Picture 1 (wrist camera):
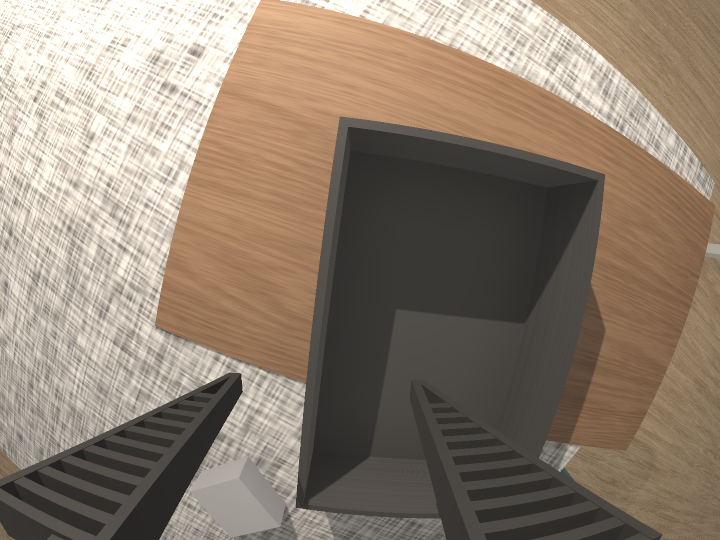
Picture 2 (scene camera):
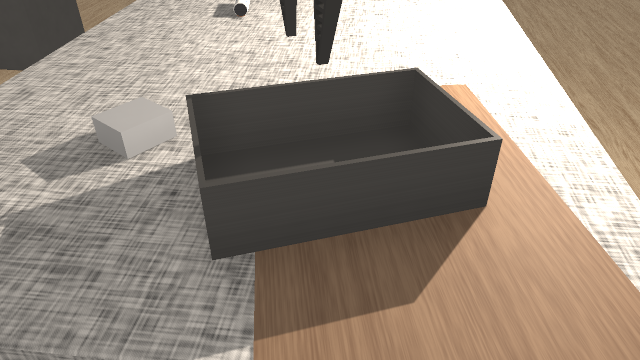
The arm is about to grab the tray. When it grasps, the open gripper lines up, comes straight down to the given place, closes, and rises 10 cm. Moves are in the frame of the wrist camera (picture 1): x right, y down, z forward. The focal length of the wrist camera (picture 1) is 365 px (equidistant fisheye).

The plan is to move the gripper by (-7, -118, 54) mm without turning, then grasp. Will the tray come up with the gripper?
No

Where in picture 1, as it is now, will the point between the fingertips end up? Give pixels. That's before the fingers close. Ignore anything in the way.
(322, 123)
